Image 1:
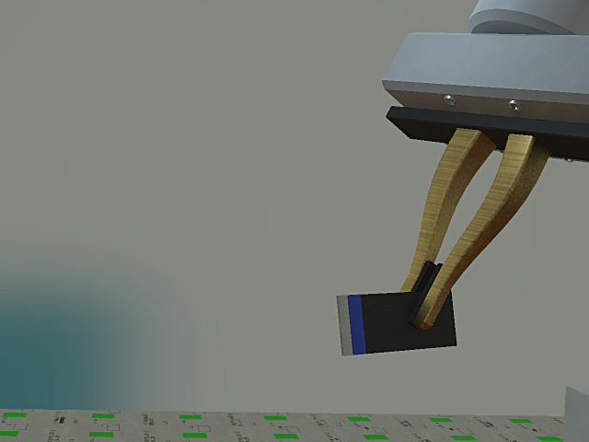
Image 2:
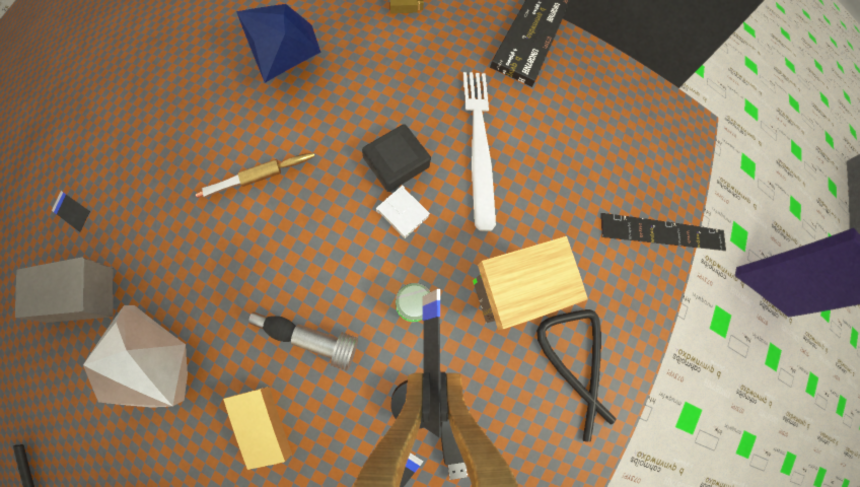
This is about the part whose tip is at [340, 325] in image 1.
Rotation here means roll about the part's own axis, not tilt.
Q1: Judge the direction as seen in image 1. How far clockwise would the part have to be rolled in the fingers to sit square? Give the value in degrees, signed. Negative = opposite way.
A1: 16

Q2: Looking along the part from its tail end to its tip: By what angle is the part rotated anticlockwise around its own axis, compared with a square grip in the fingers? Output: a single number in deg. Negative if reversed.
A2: -16

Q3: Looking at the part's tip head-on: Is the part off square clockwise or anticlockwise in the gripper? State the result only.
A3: Anticlockwise
